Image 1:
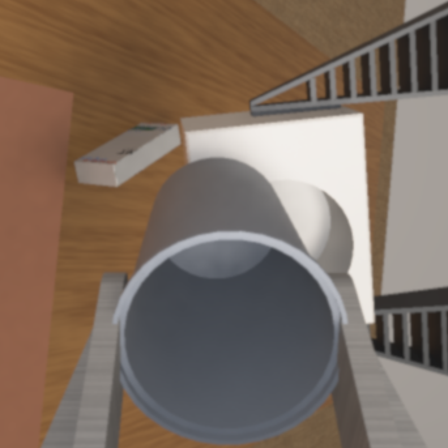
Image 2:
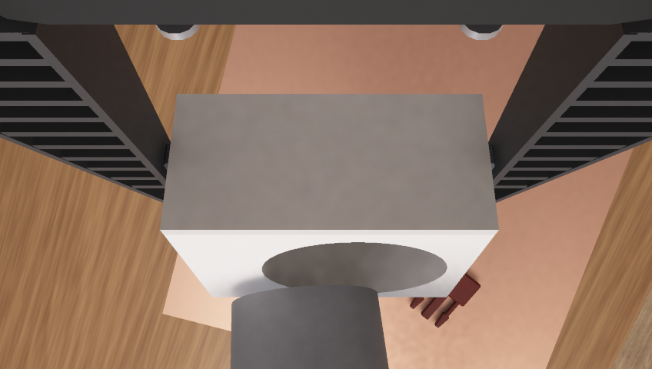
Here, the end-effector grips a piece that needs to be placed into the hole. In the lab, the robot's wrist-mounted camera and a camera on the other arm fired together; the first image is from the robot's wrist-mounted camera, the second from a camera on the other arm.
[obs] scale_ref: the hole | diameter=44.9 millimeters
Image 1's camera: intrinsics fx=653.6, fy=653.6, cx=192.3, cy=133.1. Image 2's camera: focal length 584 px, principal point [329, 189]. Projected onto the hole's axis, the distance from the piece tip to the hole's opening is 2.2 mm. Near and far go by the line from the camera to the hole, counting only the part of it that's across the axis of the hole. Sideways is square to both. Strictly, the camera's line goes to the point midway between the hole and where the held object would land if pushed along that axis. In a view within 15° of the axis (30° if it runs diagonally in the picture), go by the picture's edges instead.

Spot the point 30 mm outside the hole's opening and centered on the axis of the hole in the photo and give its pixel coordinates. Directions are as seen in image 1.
[305, 286]
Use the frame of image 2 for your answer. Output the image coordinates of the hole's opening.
[353, 271]
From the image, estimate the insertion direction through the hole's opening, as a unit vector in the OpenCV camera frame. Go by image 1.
[-0.06, -0.15, 0.99]
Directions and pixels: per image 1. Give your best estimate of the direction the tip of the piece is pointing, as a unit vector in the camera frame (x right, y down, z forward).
[0.00, -0.24, 0.97]
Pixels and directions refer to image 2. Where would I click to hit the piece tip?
[305, 299]
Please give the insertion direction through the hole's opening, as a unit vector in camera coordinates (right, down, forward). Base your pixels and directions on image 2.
[0.00, -0.91, 0.41]
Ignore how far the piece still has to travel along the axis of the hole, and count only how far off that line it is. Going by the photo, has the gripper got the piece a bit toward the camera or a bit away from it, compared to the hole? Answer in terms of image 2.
A bit away from the camera, 20 mm.
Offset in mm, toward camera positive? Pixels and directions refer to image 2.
-20 mm
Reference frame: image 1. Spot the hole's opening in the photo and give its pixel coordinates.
[283, 249]
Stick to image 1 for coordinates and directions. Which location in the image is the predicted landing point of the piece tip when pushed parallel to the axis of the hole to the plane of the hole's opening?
[216, 218]
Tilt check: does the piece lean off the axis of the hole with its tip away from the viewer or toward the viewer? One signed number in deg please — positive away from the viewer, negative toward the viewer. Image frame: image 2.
-3.8
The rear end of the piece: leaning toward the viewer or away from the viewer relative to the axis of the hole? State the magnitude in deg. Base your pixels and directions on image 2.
3.8 degrees away
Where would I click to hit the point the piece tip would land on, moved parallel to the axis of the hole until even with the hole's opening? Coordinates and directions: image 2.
[305, 291]
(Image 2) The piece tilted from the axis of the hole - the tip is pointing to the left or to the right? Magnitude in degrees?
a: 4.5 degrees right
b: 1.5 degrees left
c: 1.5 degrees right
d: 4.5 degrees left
d
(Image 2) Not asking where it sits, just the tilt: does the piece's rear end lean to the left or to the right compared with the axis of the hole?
Right
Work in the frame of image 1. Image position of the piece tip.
[216, 220]
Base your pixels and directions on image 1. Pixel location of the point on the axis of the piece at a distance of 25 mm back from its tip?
[220, 254]
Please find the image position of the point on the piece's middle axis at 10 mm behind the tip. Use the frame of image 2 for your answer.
[307, 337]
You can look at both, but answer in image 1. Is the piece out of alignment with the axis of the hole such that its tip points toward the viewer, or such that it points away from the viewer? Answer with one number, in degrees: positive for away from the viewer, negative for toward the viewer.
-3.0
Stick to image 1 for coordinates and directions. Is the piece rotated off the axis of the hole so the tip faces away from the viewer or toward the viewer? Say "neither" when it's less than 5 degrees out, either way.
neither
